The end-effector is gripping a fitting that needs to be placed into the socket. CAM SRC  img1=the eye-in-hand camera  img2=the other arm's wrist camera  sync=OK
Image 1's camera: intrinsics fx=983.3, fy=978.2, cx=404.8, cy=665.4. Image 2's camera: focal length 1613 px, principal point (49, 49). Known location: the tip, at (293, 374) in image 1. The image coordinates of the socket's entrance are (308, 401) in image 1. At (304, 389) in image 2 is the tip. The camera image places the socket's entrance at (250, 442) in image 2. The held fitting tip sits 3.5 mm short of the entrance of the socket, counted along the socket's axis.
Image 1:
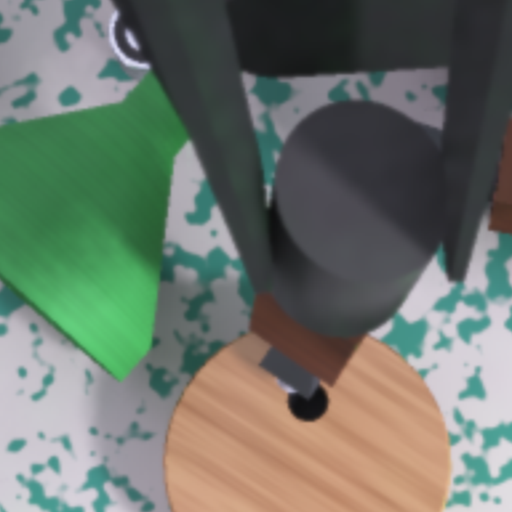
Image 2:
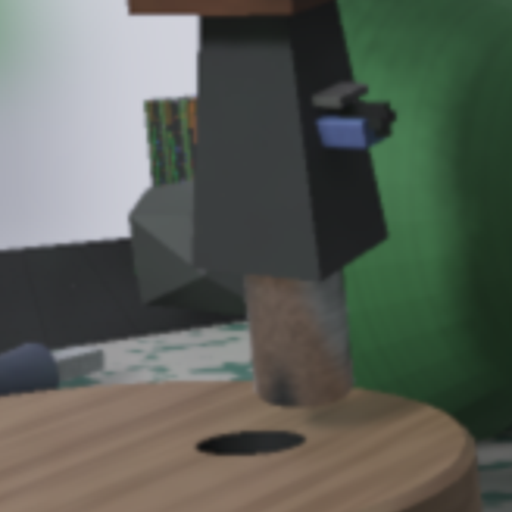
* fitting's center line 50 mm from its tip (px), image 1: (323, 297)
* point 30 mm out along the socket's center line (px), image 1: (296, 363)
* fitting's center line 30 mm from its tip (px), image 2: (271, 46)
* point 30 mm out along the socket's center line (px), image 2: (215, 87)
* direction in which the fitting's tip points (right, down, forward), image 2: [0.12, 0.98, 0.16]
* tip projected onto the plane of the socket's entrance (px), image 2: (308, 430)
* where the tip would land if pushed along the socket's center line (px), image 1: (294, 378)
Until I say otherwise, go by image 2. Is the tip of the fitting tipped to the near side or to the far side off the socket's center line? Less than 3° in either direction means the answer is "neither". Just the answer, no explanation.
far side
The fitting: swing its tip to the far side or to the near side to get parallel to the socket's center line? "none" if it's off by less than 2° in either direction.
near side
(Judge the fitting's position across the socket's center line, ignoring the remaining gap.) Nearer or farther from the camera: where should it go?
nearer
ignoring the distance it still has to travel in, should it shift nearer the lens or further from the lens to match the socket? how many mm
nearer the lens, 3.0 mm
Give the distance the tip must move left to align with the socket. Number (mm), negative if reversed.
5.0
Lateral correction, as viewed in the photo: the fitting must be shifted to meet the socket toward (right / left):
Left
